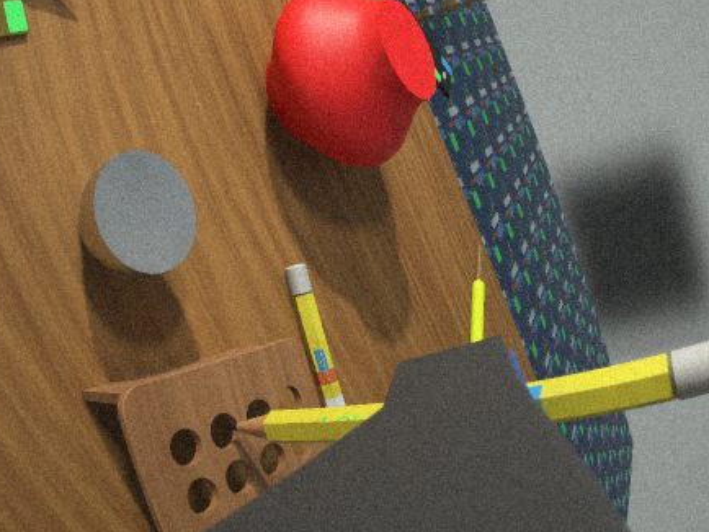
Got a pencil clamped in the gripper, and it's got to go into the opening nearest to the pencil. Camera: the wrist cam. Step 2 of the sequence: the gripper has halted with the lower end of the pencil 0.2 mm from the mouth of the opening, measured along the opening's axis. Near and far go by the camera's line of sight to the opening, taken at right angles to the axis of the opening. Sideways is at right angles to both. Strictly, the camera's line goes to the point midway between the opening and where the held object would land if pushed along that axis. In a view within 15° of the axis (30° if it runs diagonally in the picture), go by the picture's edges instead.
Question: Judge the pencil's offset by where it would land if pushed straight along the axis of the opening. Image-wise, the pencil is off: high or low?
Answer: High
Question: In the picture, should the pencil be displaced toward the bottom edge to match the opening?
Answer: Yes
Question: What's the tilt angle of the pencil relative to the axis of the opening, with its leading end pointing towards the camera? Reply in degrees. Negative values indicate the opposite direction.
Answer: -0.8
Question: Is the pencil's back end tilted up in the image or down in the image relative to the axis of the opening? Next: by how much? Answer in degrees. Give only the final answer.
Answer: 1.7° up
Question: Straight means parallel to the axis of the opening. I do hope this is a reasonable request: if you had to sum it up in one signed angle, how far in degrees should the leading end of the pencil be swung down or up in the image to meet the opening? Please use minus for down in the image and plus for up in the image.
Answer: +1.7°
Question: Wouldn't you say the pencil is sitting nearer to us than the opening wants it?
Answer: No
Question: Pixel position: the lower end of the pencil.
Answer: x=229, y=426
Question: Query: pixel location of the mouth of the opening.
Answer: x=225, y=431
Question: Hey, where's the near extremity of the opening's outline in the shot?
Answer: x=210, y=430
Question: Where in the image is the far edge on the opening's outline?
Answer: x=239, y=432
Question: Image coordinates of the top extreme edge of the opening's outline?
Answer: x=225, y=413
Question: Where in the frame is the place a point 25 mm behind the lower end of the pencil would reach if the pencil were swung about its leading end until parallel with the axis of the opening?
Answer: x=288, y=429
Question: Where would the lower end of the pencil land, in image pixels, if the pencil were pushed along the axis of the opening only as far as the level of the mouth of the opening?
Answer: x=229, y=426
